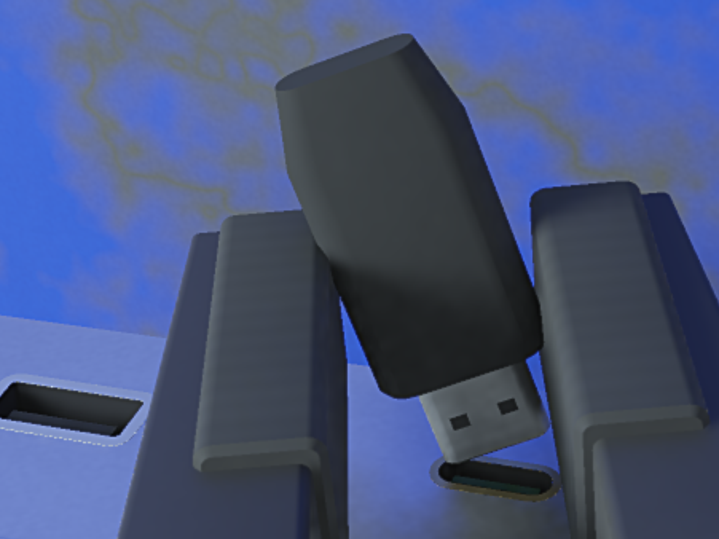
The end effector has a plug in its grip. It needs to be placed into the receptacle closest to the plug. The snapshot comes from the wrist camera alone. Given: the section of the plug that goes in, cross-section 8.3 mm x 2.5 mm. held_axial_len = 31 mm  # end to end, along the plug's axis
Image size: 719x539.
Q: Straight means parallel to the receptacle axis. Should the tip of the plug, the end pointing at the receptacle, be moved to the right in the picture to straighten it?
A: No
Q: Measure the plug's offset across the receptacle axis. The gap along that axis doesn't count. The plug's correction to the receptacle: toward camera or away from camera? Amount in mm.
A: Toward camera, 1.3 mm.
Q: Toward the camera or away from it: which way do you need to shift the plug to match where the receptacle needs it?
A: Toward
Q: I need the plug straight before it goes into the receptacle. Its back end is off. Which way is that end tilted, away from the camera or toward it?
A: Away from the camera.
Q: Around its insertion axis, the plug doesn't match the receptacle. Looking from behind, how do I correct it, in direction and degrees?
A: Clockwise by 21°
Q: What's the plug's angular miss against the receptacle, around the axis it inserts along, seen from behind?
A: 21 degrees counterclockwise
